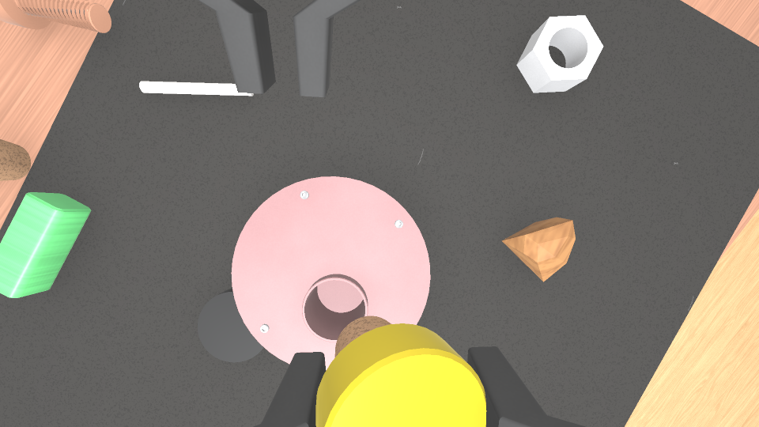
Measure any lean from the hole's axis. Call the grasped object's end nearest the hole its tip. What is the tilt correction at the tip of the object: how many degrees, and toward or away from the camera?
2° away from the camera
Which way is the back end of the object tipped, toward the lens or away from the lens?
Away from the lens
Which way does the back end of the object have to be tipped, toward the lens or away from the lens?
Toward the lens
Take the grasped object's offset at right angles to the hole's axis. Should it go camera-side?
No.
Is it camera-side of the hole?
Yes.
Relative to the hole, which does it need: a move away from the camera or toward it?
away
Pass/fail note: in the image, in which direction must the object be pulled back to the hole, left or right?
Left
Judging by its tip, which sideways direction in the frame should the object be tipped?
Right
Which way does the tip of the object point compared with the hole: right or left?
Left
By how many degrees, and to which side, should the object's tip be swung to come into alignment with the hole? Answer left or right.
15 degrees, right
